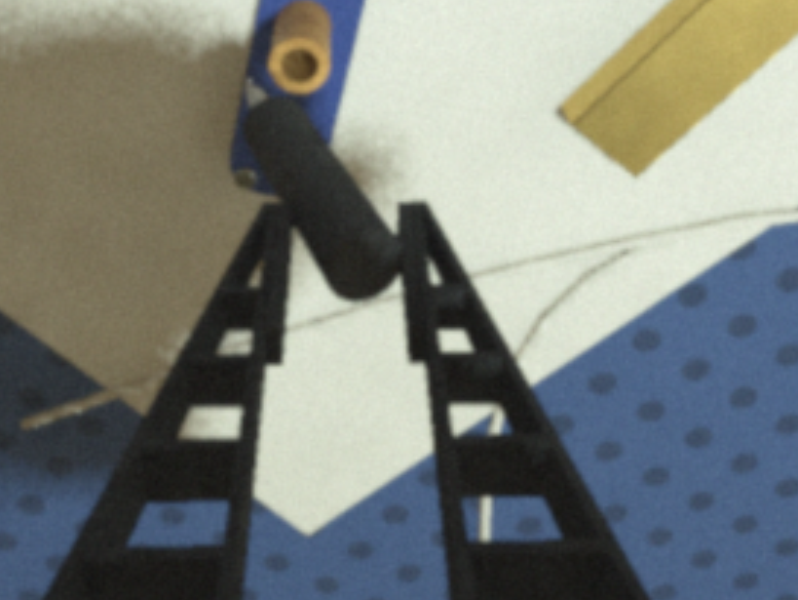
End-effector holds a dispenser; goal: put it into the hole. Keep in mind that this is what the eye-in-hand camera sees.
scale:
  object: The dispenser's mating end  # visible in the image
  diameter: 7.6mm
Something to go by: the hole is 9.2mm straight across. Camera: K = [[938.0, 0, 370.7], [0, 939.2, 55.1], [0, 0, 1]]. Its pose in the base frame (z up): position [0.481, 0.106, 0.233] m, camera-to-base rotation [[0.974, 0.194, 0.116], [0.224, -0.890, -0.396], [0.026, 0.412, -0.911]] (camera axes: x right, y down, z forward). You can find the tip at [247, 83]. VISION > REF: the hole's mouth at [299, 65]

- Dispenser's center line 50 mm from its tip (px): [315, 189]
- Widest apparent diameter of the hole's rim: 39 px
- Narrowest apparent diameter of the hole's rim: 35 px
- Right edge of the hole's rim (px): [318, 68]
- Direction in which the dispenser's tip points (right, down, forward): [-0.36, -0.36, 0.86]
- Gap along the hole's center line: 8.8 mm
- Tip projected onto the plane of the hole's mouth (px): [250, 67]

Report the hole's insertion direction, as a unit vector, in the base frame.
[0.00, 0.00, -1.00]

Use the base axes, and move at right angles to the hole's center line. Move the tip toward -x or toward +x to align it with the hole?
+x

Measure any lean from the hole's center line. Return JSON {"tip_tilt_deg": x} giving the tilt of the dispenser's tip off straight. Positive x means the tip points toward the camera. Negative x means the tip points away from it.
{"tip_tilt_deg": -5}

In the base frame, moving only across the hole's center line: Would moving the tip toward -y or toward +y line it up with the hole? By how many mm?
+y, 2.9 mm

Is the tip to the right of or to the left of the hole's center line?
Left

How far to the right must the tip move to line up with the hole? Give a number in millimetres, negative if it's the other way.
11.4

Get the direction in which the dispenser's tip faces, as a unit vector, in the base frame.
[-0.33, -0.10, -0.94]

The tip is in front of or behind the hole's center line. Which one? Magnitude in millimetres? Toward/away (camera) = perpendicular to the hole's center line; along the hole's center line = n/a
Behind, 2.4 mm

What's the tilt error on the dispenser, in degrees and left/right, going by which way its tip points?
19° left

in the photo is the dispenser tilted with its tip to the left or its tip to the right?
left
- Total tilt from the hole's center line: 20 deg
